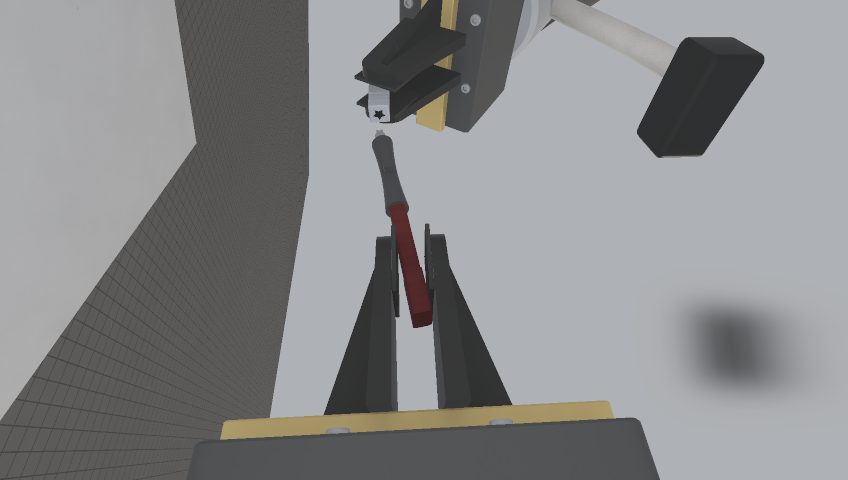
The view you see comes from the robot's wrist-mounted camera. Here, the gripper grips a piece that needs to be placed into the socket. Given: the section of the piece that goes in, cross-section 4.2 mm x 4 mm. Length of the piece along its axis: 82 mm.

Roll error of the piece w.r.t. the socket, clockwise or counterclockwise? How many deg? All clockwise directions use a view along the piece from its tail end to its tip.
Hard to tell from this view: somewhere between 9° clockwise and 19° counterclockwise. A closer look or another angle would help.
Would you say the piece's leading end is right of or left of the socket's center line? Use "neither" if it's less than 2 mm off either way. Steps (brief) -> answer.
Tip at [379, 132], socket at [379, 114]
Gap along the axis ≈ 7.1 mm
Pushed straight in, it lands at [379, 121]
Its miss has a component of 0.7 px right
Scale that way ≈ 2.41 px/mm
Offset = 0.7 / 2.41 = 0.3 mm
Answer: neither
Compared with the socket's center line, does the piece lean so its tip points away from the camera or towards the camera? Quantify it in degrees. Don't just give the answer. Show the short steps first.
If it were straight, the piece would be seen about 41° from end-on
It's seen about 41° from end-on
Its tail end leans 41 - 41 = 0°
Answer: 0°
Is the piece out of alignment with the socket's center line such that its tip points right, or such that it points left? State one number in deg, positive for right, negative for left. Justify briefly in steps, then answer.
Tip at [379, 132]
50 mm back along its center line: [402, 231]
If it were straight, that would be at [378, 233]
The difference has a component of 23.6 px right
At about 2.96 px/mm, that's 23.6 / 2.96 = 8.0 mm
Its tail end leans asin(8.0 / 50) = 9° that way, so its tip points left
Answer: -9
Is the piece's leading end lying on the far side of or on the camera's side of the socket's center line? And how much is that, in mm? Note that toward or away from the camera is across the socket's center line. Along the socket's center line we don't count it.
3.5 mm to the far side
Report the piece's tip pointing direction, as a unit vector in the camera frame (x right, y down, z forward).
[-0.21, -0.81, 0.55]
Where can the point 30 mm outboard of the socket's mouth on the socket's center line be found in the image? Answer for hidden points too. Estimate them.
[378, 167]
